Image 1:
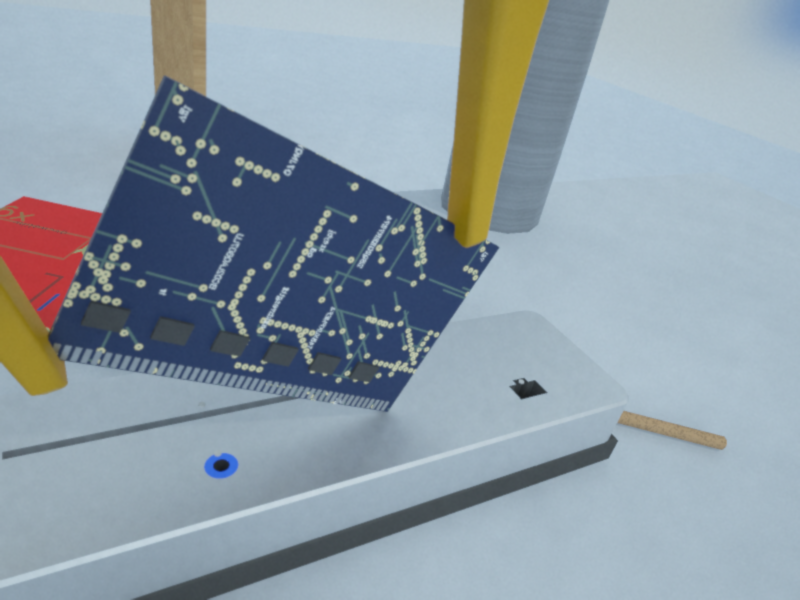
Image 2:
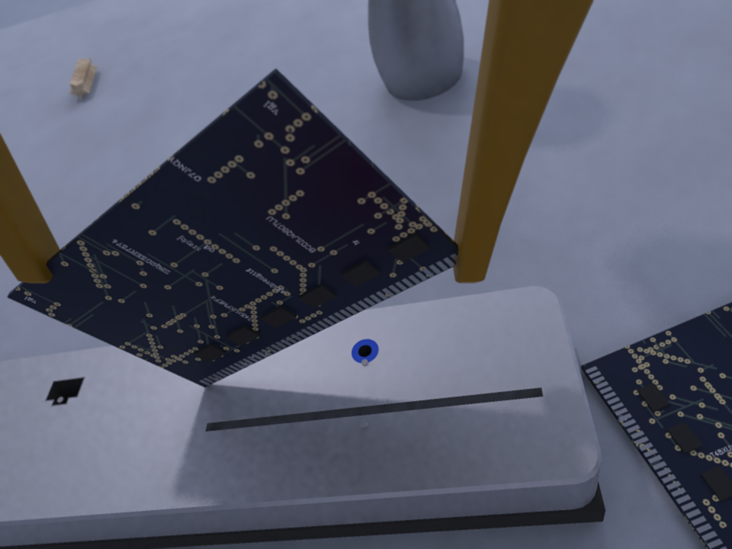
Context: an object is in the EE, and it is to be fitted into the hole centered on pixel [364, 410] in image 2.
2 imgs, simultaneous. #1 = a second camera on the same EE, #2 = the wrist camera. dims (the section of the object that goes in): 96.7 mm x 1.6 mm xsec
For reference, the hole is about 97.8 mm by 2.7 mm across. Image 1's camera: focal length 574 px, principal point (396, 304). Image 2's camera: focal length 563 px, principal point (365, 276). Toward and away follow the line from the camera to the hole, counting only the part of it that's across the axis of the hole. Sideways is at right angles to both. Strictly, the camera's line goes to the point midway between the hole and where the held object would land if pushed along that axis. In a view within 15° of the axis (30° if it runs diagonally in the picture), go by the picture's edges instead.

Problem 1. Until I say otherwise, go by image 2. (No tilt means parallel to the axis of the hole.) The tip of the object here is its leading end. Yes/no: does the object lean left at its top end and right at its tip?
yes

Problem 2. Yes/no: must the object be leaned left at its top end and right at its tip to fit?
no

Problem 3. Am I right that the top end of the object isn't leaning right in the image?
Yes

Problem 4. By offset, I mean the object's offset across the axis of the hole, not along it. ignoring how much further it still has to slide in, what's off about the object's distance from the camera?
it's too far

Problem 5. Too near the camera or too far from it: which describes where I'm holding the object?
Too far from it.
